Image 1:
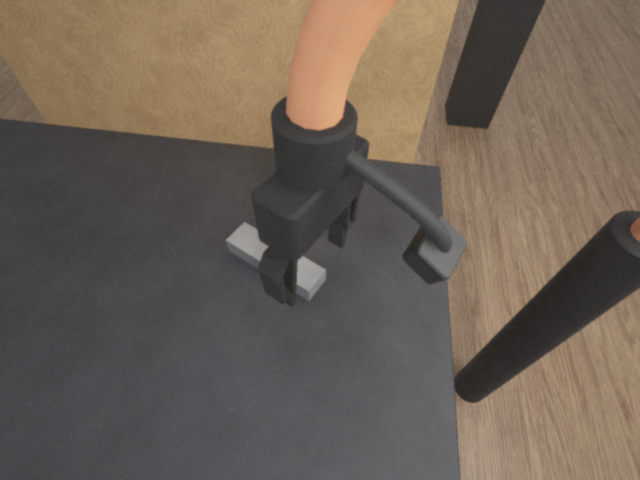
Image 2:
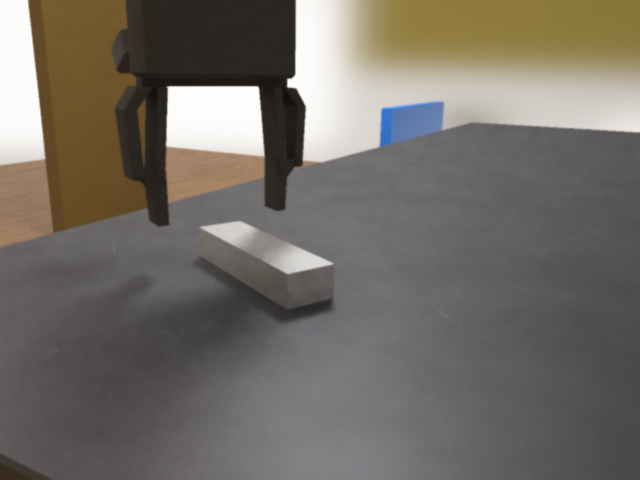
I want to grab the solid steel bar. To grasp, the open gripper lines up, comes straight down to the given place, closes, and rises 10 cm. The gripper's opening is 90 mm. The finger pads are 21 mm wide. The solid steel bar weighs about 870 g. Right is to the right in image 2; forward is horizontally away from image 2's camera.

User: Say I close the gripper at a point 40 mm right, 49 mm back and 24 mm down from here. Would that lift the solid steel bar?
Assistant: Yes.
